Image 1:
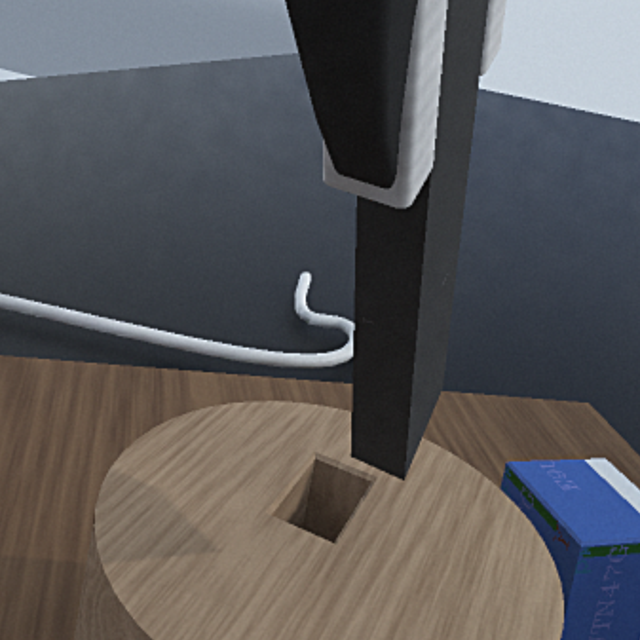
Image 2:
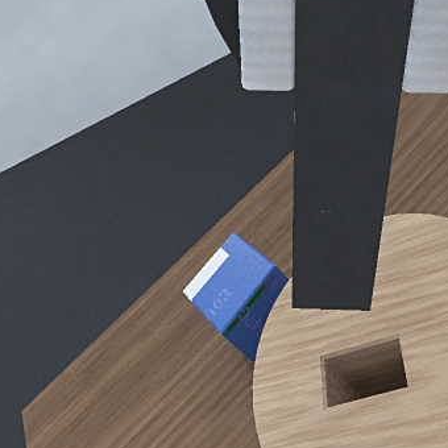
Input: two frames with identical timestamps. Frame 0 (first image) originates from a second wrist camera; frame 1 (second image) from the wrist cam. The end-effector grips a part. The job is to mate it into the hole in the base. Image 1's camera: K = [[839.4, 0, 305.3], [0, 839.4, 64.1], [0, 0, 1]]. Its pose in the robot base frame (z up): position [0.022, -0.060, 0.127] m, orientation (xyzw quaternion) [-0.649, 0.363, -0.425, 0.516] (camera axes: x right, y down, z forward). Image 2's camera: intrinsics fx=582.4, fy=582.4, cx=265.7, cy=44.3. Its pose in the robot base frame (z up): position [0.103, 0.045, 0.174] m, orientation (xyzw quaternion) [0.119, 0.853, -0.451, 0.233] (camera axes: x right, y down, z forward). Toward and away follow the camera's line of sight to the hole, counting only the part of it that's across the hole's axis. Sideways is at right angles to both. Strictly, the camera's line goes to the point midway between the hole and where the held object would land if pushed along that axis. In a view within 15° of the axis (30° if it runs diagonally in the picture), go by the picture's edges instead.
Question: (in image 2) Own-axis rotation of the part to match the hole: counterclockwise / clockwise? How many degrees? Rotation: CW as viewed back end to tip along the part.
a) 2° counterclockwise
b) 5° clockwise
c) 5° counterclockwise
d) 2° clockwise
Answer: a
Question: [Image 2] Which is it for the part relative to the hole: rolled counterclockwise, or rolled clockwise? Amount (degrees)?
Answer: Clockwise, 2°
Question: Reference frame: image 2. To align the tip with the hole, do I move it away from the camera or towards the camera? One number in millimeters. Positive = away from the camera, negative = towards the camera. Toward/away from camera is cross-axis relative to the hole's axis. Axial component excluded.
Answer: -7.7
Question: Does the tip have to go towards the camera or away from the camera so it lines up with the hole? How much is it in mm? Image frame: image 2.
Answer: Towards, 7.7 mm
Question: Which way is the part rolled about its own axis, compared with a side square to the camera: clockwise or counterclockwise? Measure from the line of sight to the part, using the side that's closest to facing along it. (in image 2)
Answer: Counterclockwise
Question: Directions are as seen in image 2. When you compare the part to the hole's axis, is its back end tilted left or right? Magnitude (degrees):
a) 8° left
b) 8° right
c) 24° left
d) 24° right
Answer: d
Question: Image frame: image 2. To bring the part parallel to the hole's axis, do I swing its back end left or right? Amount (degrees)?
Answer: Left, 24°
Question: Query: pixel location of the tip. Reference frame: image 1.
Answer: (398, 421)
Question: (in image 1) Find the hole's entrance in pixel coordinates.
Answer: (324, 494)
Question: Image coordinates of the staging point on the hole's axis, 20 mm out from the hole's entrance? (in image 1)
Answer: (345, 385)
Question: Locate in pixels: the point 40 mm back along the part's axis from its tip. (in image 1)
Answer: (411, 247)
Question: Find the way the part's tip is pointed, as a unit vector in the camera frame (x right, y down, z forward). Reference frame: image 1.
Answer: [0.02, 0.83, 0.55]
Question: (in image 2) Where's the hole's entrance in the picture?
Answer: (362, 371)
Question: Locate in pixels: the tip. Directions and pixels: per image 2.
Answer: (330, 291)
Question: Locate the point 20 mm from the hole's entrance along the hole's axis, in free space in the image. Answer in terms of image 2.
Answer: (324, 331)
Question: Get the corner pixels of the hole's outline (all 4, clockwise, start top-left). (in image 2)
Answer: (322, 358), (397, 336), (406, 385), (326, 406)
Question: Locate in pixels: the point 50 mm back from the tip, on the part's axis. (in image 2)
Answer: (341, 133)
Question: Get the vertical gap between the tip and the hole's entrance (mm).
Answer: 17.9 mm
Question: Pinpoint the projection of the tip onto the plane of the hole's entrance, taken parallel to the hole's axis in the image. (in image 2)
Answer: (362, 328)
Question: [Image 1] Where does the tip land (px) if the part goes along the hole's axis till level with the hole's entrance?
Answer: (378, 521)
